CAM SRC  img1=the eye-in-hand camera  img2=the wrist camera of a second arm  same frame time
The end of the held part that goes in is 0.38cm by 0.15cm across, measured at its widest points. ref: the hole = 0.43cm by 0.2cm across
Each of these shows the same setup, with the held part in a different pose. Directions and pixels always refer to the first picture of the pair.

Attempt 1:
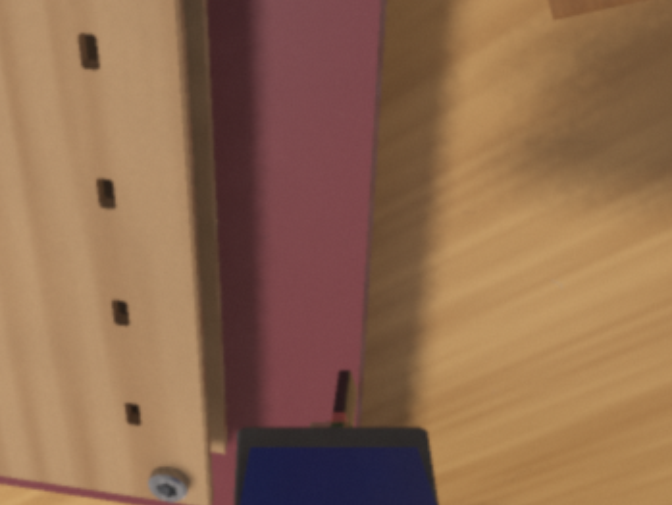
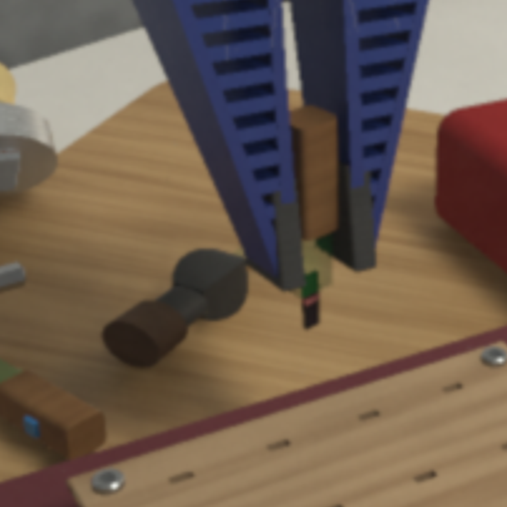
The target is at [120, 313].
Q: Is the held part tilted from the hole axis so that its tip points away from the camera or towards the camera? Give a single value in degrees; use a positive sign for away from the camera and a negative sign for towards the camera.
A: 0

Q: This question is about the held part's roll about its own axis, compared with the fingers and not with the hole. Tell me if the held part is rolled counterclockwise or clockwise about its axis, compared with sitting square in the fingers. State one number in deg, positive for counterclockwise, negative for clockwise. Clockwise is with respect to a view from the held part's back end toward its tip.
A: 15

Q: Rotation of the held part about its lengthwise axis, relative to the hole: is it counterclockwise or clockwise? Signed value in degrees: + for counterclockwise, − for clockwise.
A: 15
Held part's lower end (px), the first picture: [348, 380]
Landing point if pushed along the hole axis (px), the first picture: [351, 352]
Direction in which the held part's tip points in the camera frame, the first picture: [0.16, -0.50, 0.85]
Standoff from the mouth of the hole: 4.1 mm

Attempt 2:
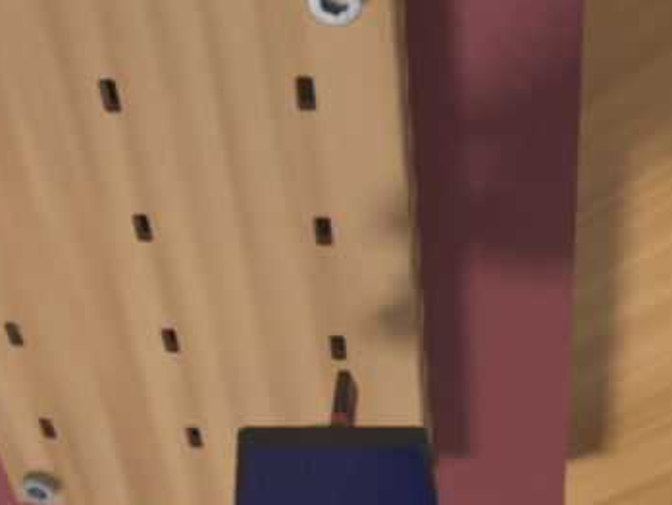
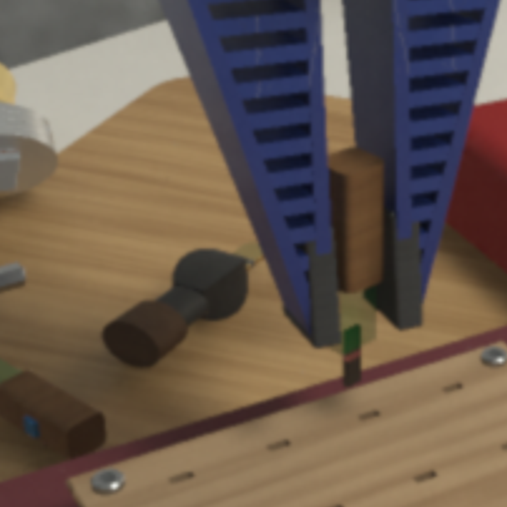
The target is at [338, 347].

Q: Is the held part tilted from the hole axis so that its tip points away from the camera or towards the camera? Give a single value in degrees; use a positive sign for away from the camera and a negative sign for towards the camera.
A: 0

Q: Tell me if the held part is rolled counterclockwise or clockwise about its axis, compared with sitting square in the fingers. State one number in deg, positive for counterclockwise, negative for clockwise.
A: 21

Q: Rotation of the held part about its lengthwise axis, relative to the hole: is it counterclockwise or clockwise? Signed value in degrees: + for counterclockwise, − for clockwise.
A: 14

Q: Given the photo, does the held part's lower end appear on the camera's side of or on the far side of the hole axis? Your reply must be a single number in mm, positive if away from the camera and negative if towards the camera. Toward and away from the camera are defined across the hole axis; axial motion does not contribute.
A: -2.7
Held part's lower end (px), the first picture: [348, 380]
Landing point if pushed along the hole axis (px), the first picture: [354, 334]
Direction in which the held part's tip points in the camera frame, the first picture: [0.16, -0.50, 0.85]
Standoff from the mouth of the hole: 7.0 mm

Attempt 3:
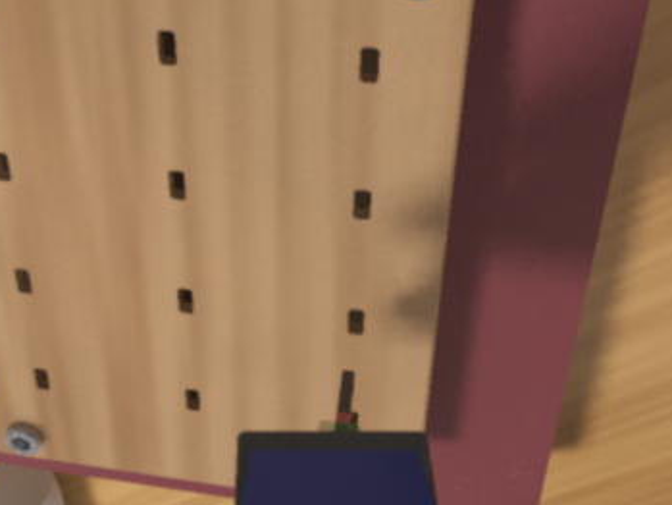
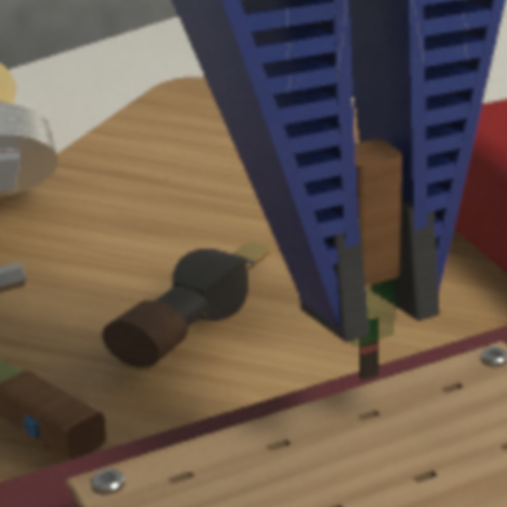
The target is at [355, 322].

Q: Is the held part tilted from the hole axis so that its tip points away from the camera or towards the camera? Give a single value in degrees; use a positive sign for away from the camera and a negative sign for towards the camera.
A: 0

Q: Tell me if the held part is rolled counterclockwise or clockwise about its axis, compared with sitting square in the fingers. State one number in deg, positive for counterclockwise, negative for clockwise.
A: 0

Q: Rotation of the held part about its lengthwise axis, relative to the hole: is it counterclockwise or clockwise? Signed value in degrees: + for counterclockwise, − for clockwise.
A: 0

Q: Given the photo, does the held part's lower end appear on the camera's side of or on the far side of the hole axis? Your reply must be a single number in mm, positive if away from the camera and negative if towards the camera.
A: 0.0
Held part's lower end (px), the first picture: [348, 381]
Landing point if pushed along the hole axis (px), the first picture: [355, 322]
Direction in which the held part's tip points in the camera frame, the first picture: [0.16, -0.50, 0.85]
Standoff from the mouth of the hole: 9.0 mm

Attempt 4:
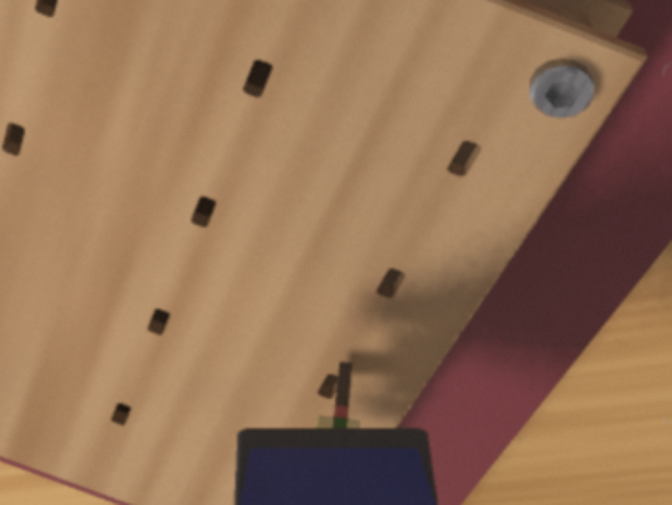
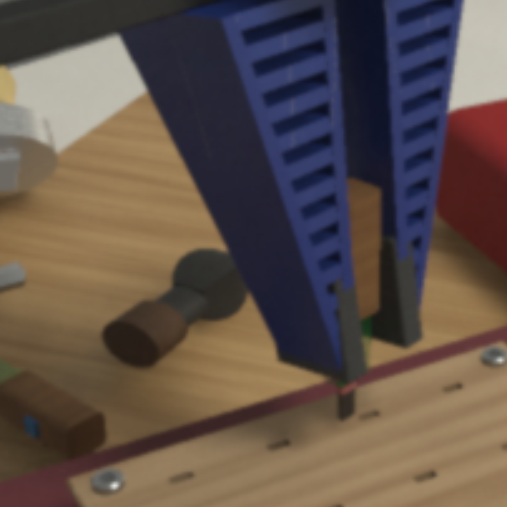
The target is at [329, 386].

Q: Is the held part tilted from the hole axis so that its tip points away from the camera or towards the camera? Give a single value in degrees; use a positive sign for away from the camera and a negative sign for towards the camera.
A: -3

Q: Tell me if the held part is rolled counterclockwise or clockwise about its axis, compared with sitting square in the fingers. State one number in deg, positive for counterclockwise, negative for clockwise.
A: 0

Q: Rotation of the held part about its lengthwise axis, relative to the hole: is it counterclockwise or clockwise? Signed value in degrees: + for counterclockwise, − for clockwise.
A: 19

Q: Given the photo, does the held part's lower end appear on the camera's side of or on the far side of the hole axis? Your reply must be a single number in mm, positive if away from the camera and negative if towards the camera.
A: -4.3
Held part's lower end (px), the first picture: [345, 372]
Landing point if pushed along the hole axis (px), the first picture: [346, 363]
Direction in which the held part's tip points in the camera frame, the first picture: [0.14, -0.54, 0.83]
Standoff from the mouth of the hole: 1.3 mm
